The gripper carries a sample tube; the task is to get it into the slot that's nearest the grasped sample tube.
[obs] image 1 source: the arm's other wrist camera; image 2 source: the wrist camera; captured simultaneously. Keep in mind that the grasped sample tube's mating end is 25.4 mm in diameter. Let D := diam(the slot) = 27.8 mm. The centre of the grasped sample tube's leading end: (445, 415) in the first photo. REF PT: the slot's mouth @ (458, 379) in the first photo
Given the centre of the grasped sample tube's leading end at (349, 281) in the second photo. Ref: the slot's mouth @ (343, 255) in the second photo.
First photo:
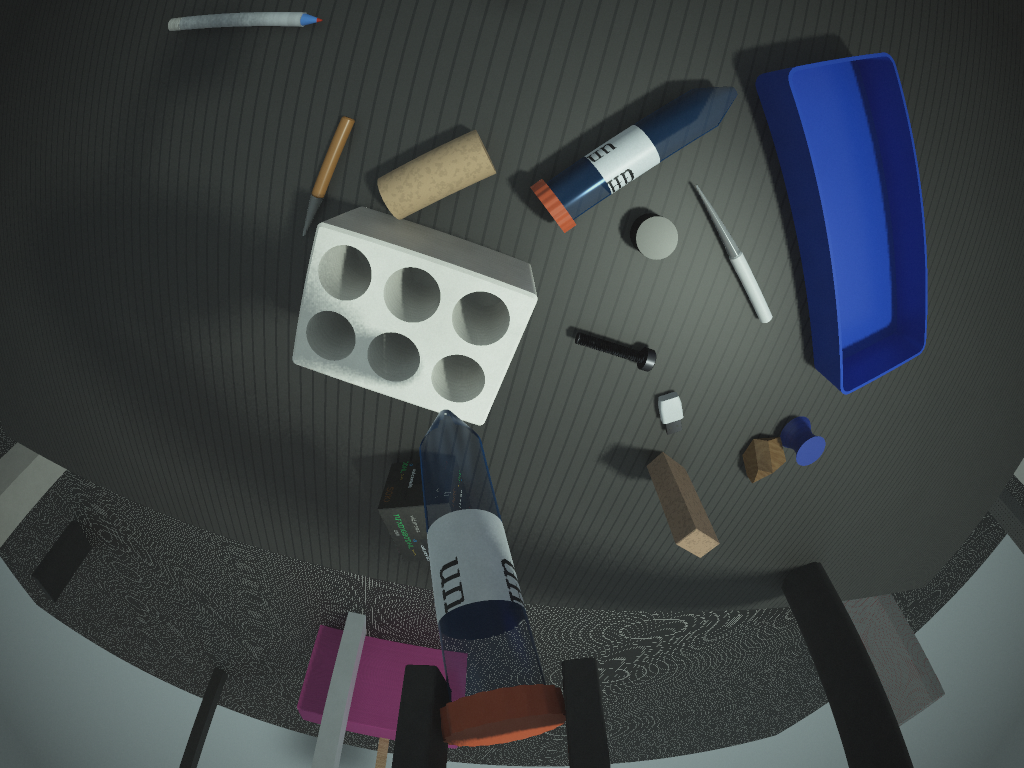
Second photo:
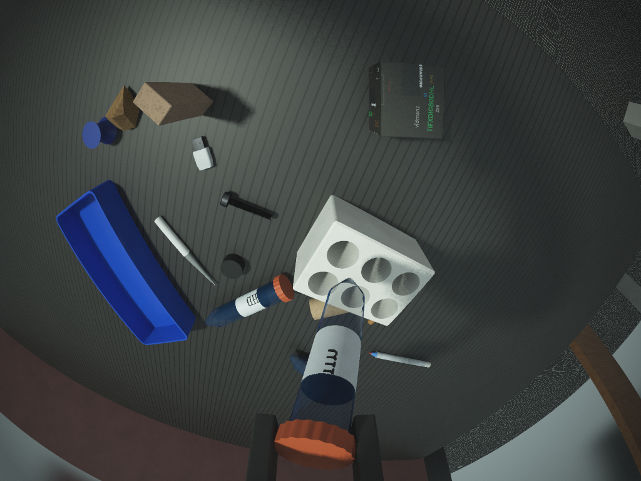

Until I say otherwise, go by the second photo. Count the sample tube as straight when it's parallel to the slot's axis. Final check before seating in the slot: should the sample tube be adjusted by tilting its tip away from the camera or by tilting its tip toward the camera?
It should be adjusted by tilting its tip 7.9° toward the camera.
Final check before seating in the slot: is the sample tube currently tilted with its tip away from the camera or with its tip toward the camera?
It is tilted with its tip 7.9° away from the camera.
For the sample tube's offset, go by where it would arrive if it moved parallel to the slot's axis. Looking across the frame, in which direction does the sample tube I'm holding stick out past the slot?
To the right.
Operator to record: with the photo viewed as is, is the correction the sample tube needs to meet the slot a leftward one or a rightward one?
Leftward
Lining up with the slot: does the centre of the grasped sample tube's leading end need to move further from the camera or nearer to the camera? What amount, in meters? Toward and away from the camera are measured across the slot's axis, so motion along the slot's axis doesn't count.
nearer, 0.0015 m
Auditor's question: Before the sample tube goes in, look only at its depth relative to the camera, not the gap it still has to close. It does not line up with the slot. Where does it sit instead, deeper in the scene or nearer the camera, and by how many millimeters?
Deeper in the scene, 1.5 mm
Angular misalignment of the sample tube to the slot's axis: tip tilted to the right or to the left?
right
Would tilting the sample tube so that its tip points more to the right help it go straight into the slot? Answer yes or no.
no
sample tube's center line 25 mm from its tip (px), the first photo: (451, 452)
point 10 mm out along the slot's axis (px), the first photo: (456, 389)
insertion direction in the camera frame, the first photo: [-0.01, -0.49, 0.87]
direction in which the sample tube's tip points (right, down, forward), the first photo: [-0.21, -0.54, 0.81]
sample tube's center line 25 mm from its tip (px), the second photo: (345, 300)
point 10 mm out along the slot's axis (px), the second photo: (344, 261)
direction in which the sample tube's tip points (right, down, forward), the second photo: [0.18, -0.39, 0.90]
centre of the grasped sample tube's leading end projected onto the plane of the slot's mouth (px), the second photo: (345, 256)
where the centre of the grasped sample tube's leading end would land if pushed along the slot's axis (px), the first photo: (453, 377)
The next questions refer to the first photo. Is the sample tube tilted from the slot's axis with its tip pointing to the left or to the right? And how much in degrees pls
left, 12.5°
